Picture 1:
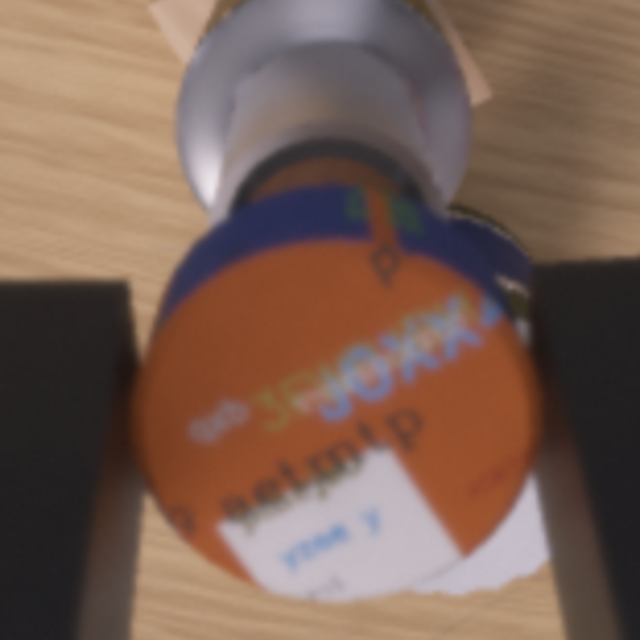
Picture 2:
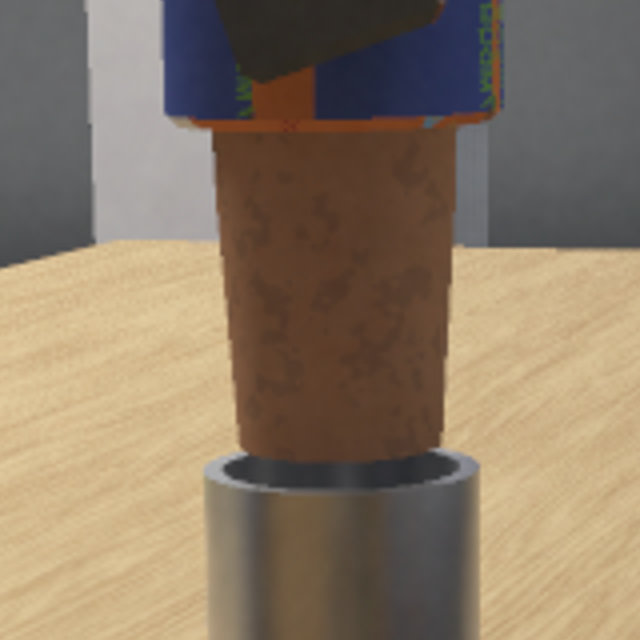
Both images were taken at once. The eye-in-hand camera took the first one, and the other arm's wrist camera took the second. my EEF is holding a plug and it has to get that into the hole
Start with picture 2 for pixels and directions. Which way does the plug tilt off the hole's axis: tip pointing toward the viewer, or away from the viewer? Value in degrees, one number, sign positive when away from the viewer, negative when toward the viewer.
0
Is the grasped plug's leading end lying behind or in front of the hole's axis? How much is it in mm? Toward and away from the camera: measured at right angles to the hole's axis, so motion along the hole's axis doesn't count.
0 mm
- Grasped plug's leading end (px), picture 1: (328, 243)
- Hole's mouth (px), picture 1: (328, 237)
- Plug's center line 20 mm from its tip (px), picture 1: (331, 317)
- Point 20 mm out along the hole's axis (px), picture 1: (331, 307)
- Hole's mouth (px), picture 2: (341, 466)
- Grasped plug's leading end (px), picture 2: (340, 443)
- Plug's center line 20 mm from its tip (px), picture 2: (336, 212)
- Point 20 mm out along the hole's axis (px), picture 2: (337, 236)
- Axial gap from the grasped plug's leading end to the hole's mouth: 2 mm
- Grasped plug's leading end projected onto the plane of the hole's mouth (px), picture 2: (341, 466)
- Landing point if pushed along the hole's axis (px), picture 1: (328, 237)
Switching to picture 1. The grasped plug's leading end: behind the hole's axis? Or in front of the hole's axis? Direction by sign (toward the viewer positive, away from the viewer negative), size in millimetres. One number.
0
